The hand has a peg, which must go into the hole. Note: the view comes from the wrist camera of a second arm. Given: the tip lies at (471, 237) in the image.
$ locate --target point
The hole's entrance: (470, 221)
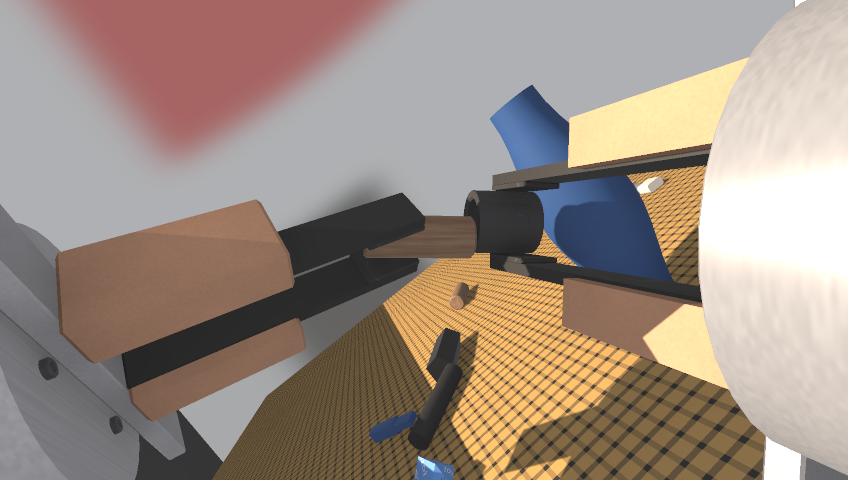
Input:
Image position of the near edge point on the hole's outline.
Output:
(477, 221)
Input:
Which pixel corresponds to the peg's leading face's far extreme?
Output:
(466, 237)
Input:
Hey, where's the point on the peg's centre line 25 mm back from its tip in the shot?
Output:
(410, 236)
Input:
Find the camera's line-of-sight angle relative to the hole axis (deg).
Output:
74°
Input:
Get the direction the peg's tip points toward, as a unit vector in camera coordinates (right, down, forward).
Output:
[0.99, 0.01, 0.15]
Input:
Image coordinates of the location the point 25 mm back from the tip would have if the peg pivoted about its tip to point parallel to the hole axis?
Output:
(410, 236)
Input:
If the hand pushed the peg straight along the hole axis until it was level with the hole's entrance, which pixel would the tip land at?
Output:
(475, 237)
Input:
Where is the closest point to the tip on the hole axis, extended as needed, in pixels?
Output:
(467, 221)
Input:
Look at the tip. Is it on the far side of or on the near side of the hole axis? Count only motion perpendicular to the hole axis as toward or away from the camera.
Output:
near side
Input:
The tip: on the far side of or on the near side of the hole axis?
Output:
near side
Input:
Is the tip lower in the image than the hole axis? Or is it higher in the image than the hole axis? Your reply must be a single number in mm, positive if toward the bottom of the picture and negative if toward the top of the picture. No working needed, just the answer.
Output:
6.6
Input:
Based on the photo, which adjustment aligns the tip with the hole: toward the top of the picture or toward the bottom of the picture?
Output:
up
